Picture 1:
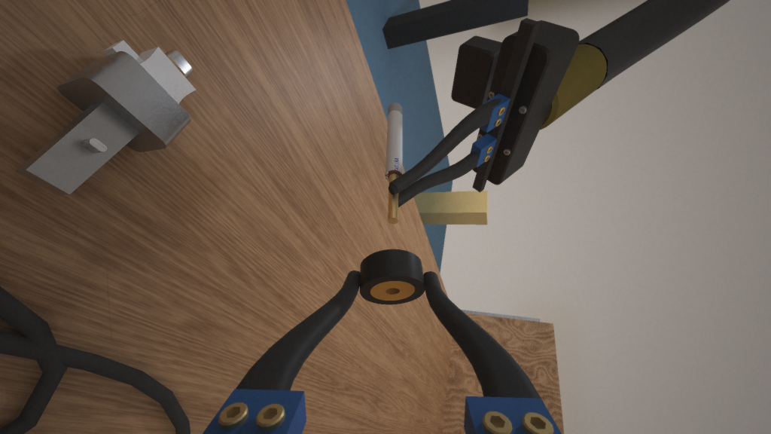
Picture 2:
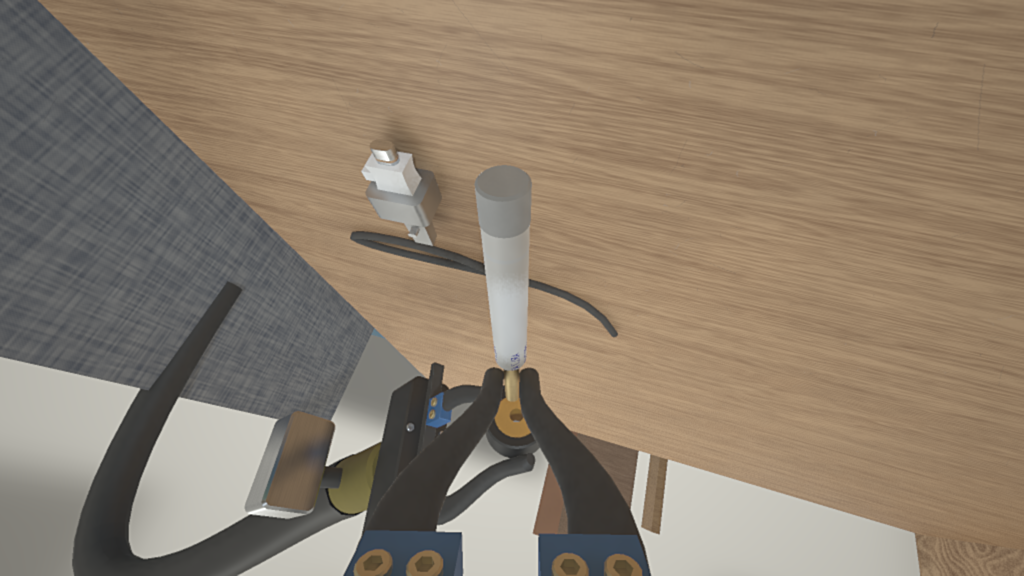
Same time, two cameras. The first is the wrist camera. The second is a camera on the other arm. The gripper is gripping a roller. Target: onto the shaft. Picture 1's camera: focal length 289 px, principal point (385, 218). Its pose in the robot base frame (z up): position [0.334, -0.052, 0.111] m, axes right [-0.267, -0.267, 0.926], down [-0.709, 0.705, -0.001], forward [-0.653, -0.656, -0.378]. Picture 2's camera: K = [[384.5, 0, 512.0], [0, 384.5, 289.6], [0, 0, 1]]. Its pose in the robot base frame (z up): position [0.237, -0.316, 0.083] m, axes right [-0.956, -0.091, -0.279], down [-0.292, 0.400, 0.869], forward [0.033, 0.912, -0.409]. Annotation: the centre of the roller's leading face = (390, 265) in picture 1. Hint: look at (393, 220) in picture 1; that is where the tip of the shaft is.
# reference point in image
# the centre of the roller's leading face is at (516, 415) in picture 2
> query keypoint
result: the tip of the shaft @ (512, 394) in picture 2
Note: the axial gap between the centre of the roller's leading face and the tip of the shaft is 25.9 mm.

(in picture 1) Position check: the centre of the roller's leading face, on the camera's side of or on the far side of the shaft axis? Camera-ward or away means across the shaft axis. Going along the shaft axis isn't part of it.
far side
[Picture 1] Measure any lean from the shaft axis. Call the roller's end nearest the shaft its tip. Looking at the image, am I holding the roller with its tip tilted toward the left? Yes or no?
Yes
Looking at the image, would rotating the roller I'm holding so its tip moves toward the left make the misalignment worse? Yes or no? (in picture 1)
Yes
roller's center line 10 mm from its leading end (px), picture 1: (392, 283)
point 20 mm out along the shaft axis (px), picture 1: (392, 253)
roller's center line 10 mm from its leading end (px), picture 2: (515, 424)
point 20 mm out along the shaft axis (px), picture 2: (513, 412)
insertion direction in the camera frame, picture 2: [-0.02, -0.61, -0.79]
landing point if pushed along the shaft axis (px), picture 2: (516, 393)
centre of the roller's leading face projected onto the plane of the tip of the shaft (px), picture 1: (391, 222)
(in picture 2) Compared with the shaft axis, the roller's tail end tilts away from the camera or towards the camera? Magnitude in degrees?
4° towards
